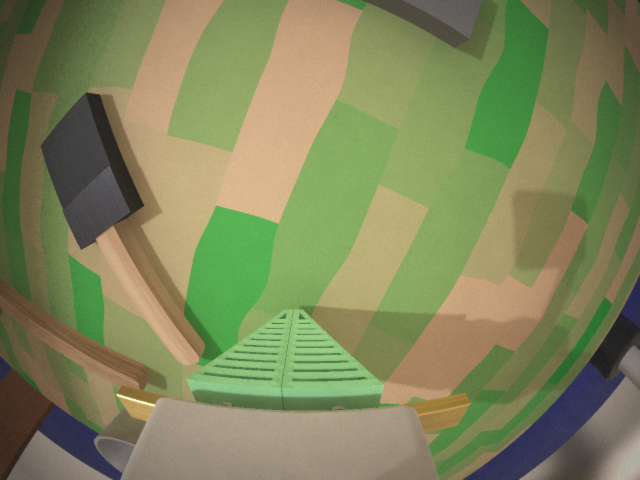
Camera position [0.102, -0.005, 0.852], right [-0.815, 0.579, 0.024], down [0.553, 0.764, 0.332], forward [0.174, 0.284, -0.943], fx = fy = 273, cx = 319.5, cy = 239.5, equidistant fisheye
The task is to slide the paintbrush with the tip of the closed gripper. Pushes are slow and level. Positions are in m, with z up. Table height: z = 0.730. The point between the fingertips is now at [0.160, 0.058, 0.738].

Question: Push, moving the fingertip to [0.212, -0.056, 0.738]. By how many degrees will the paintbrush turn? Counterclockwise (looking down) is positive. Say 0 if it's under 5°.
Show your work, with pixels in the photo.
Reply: The push goes from [294, 321] to [95, 209].
In the photo, it goes mostly left.
The center of mass is at [105, 219].
The push's line passes through the center of mass.
Pushing left, through the center of mass, slides it with almost no turn.
Answer: 0

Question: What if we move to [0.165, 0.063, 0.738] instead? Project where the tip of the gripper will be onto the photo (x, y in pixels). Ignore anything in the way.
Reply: [292, 331]
